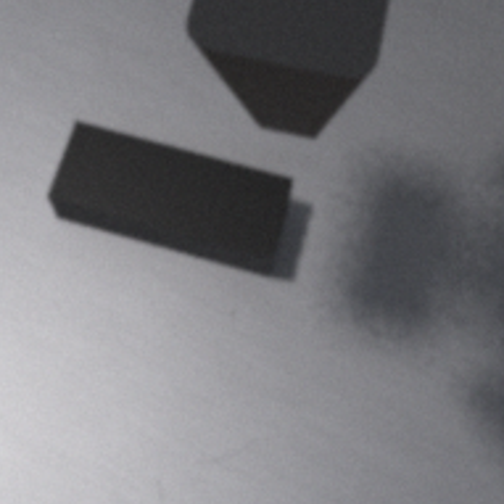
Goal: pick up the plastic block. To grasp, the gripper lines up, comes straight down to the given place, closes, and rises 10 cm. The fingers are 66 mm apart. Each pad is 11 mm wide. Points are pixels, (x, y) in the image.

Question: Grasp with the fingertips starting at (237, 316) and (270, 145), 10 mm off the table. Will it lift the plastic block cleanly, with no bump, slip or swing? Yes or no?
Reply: Yes
